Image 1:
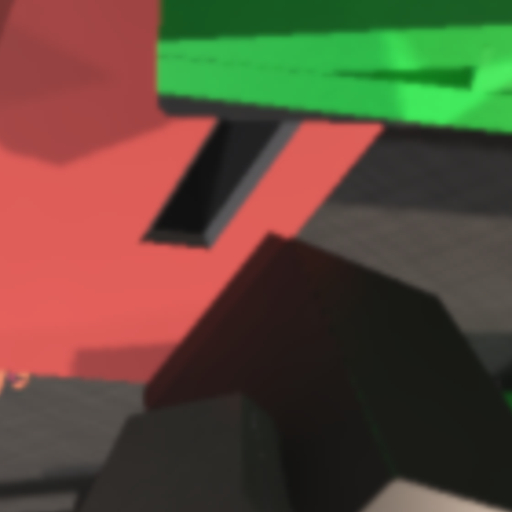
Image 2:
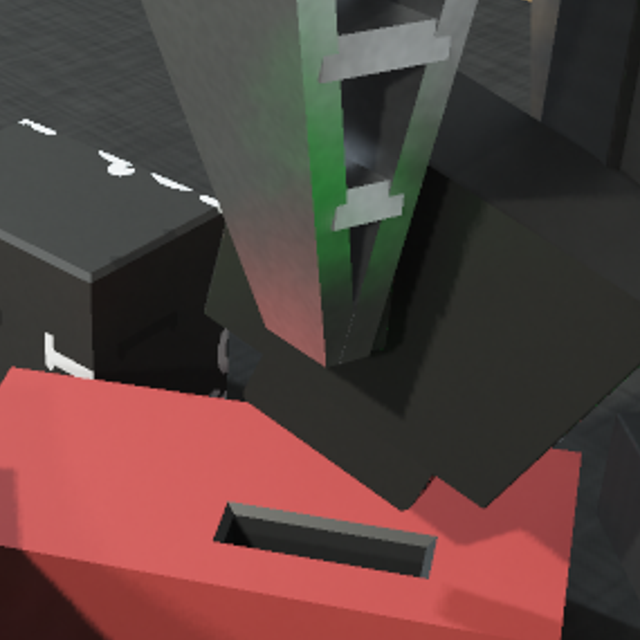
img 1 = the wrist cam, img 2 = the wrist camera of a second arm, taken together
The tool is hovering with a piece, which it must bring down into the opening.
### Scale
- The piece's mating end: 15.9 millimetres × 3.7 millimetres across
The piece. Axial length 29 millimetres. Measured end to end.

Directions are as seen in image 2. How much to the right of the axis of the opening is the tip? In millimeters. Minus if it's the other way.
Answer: 0.0

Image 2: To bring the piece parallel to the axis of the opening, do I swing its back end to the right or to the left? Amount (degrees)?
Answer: Left, 21°

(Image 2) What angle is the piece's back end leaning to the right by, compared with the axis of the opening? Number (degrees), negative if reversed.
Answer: +21

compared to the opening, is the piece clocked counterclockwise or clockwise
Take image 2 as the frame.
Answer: clockwise

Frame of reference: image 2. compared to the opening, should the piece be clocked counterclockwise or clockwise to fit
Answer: counterclockwise

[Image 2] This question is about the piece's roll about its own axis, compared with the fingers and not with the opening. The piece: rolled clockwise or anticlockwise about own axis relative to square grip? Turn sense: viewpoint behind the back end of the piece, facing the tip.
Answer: Anticlockwise

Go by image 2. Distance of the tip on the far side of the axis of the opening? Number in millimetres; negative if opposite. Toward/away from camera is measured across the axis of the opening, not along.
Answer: 0.0

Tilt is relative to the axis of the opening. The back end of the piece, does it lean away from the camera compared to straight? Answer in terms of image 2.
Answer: No
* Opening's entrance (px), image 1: (215, 185)
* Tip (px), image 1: (225, 319)
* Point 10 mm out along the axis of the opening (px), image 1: (225, 325)
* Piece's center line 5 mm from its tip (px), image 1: (239, 375)
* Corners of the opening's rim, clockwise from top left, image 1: (229, 117), (289, 125), (204, 244), (150, 238)
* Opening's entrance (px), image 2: (324, 538)
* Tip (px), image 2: (331, 445)
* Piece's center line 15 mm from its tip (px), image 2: (416, 303)
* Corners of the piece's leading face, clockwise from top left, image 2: (244, 399), (264, 382), (419, 491), (401, 511)
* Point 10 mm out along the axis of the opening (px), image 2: (331, 441)
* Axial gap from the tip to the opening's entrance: 9.6 mm
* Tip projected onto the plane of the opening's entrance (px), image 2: (324, 538)
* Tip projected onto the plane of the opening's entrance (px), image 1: (215, 185)
